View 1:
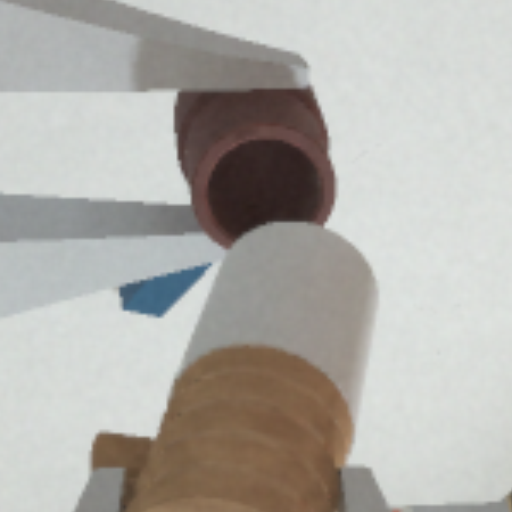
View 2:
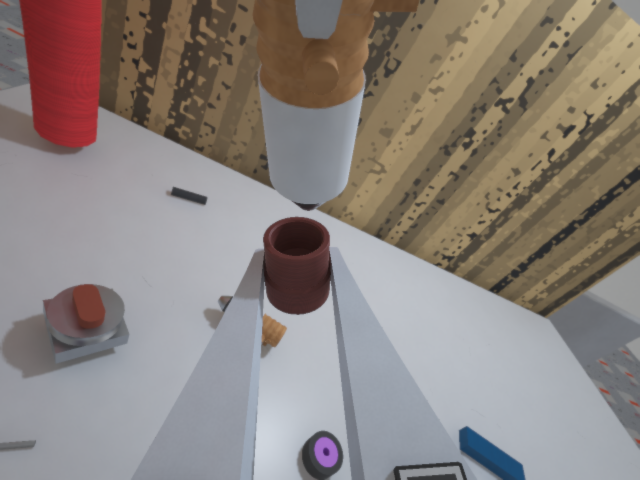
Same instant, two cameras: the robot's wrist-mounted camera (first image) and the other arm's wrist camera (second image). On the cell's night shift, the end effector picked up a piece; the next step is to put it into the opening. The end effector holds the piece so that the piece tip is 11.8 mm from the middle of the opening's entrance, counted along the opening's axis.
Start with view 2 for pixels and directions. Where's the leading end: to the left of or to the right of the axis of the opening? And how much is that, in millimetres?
right, 4.9 mm
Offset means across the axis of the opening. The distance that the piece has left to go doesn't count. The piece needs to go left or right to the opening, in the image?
Left
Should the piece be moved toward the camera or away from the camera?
toward the camera
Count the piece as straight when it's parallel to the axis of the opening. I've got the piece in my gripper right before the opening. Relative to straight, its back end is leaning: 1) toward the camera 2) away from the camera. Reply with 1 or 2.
1
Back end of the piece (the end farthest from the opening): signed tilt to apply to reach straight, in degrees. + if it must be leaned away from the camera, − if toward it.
16°
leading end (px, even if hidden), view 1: (311, 249)
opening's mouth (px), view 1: (264, 194)
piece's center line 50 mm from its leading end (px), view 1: (265, 408)
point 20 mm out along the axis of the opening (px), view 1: (277, 247)
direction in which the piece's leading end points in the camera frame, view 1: [0.12, -0.65, 0.75]
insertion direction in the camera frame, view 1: [-0.16, -0.66, 0.73]
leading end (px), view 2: (308, 202)
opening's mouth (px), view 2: (296, 236)
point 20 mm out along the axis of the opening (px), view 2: (295, 196)
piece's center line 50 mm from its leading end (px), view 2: (311, 87)
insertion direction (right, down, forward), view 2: [-0.03, 0.73, 0.68]
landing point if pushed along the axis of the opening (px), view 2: (308, 224)
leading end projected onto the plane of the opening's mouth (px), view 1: (302, 218)
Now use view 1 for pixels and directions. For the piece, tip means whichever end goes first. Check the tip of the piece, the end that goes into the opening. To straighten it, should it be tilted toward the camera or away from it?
Toward the camera
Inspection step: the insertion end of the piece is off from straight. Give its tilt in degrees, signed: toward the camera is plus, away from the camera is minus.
-5°
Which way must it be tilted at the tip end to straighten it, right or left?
left
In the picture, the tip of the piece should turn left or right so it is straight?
left
